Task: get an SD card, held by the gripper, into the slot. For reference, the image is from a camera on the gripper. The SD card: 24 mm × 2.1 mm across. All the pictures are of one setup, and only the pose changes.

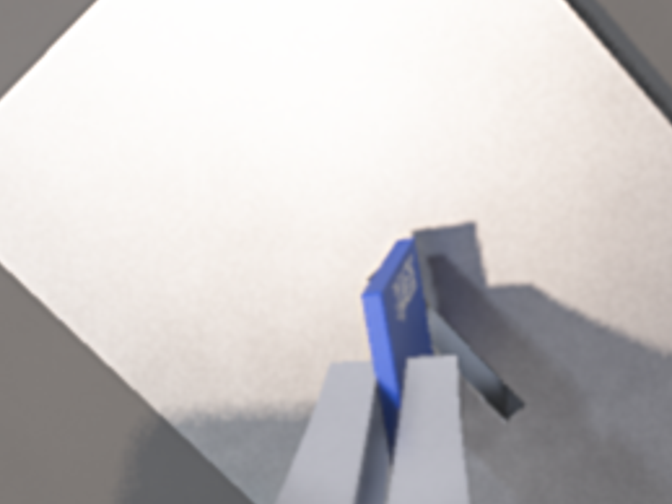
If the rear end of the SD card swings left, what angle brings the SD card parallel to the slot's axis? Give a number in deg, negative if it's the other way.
-2
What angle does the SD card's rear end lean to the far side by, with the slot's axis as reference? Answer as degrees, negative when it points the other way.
-4

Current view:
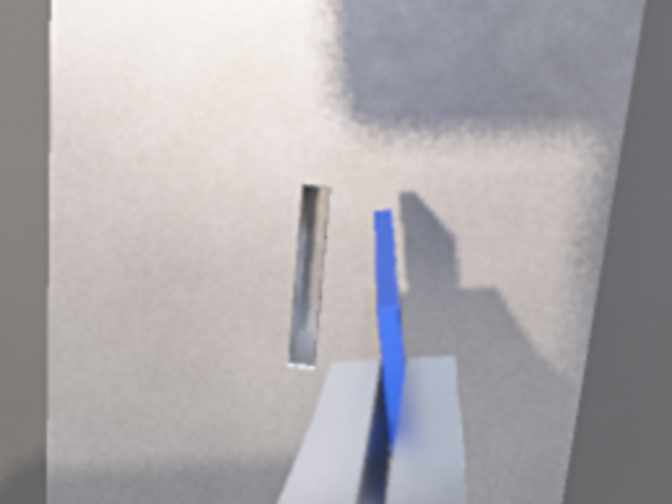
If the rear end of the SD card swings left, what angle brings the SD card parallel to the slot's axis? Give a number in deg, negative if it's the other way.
3
